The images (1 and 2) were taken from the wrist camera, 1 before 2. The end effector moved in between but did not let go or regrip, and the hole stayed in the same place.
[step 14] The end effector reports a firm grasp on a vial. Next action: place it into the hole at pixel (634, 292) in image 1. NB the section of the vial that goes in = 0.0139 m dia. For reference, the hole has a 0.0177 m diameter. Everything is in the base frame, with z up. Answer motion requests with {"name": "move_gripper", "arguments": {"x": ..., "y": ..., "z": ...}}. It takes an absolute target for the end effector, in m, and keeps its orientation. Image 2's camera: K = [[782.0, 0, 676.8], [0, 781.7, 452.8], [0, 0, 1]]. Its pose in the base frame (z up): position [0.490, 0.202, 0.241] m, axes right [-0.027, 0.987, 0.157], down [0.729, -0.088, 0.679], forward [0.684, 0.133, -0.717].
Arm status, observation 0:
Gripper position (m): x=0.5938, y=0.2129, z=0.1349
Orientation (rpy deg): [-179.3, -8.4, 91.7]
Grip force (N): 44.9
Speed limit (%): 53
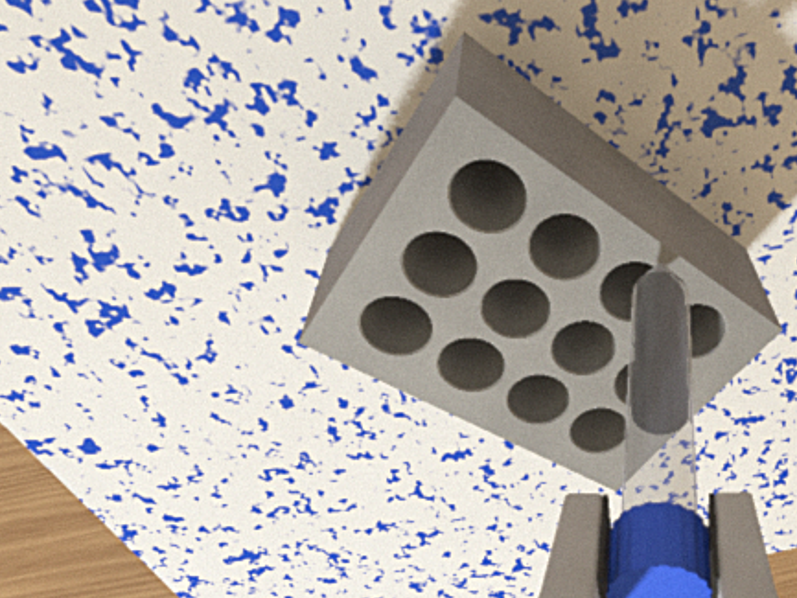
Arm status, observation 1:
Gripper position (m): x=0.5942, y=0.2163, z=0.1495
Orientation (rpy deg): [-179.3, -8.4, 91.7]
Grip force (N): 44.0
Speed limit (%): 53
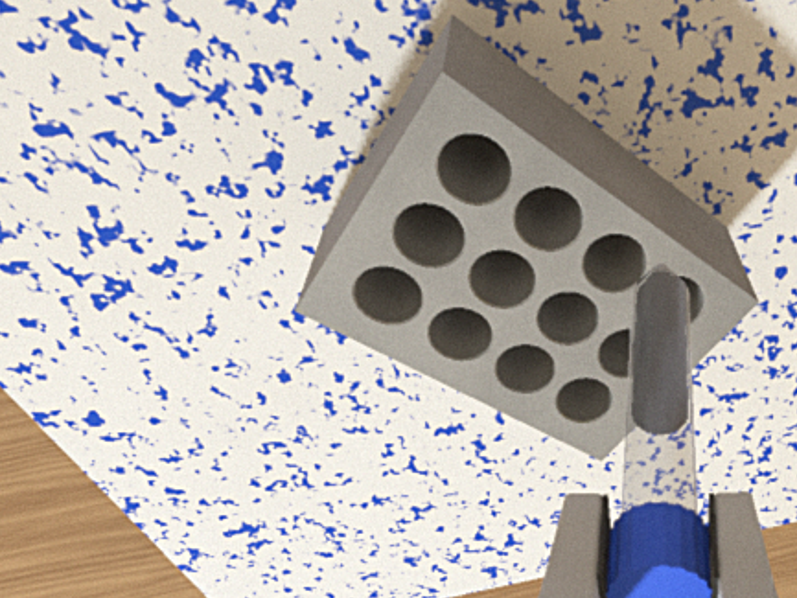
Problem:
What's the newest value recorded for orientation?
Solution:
[-179.3, -8.4, 91.7]

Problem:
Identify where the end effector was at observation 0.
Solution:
x=0.5938, y=0.2129, z=0.1349

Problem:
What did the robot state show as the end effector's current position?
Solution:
x=0.5942, y=0.2163, z=0.1495
